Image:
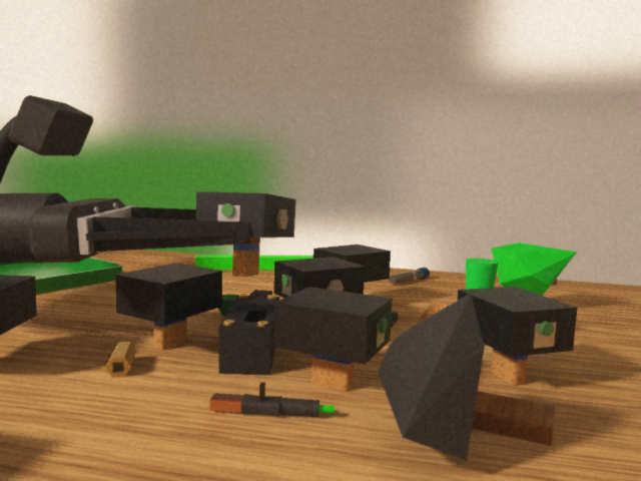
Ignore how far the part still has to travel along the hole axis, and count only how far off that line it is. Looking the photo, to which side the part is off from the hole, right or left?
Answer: Left
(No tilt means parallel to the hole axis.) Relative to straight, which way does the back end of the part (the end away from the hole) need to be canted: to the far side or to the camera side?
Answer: Camera side
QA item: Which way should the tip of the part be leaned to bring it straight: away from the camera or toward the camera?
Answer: The tip should be leaned 7° away from the camera.
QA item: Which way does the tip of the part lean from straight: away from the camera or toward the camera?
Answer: The tip leans 7° toward the camera.
